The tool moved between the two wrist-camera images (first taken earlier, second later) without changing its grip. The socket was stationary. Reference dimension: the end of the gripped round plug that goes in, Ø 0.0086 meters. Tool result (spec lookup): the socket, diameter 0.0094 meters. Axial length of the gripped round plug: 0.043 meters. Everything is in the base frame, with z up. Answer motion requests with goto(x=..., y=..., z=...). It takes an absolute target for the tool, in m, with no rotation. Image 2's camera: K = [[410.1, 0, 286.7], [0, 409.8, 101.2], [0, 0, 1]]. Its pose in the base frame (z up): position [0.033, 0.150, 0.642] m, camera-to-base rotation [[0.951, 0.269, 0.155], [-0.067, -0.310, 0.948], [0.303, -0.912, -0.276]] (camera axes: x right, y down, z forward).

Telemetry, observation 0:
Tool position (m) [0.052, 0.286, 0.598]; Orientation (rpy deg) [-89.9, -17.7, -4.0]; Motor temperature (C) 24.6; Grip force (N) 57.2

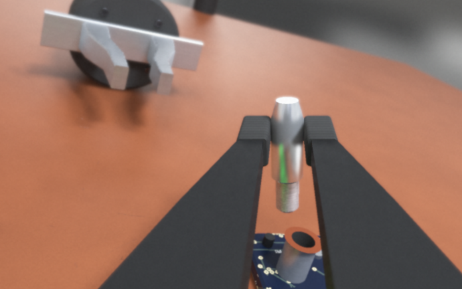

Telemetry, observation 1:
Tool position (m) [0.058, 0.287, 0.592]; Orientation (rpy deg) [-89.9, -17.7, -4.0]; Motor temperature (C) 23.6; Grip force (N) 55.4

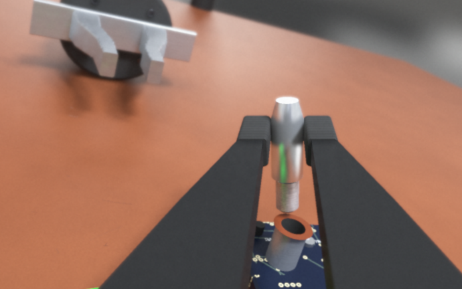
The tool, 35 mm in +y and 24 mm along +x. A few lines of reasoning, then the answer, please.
Now at [0.058, 0.287, 0.592]
Move by [0.024, 0.035, 0.000]
x: 0.058 + 0.024 = 0.082
y: 0.287 + 0.035 = 0.322
z: 0.592 + 0.000 = 0.592
=> goto(x=0.082, y=0.322, z=0.592)

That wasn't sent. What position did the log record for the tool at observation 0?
[0.052, 0.286, 0.598]
